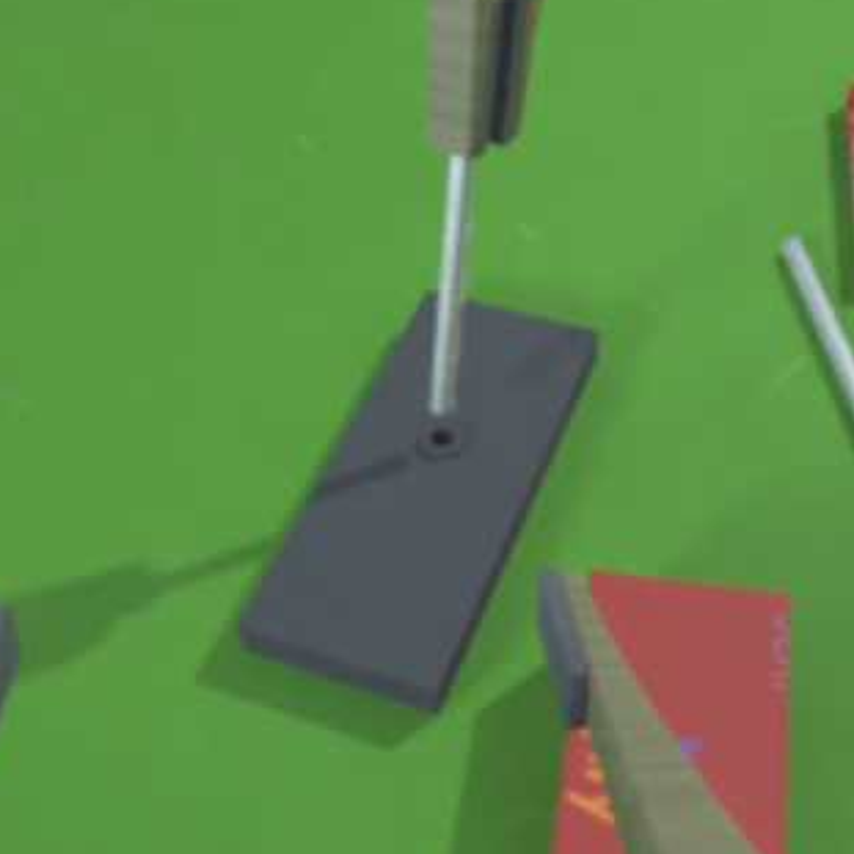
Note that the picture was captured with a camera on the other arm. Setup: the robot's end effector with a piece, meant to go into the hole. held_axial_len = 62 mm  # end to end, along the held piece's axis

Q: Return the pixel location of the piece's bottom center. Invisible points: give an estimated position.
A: (441, 409)

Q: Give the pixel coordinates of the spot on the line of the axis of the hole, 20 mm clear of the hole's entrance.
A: (436, 356)

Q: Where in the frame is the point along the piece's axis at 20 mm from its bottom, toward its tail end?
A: (451, 302)

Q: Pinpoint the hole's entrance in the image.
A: (442, 437)

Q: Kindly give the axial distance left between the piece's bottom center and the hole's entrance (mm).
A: 6.3

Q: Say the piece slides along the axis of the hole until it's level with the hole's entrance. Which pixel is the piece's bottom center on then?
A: (443, 434)

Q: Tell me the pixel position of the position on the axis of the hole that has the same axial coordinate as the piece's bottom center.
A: (440, 413)

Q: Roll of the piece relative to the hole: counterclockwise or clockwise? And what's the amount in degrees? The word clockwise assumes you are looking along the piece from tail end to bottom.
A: Hard to tell from this view: probably between 35.0 degrees clockwise and 2.0 degrees counterclockwise. A closer look or another angle would help.

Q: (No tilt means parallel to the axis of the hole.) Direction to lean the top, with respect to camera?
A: Toward the camera.

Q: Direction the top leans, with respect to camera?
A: Away from the camera.

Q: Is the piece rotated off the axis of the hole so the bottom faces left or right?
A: left
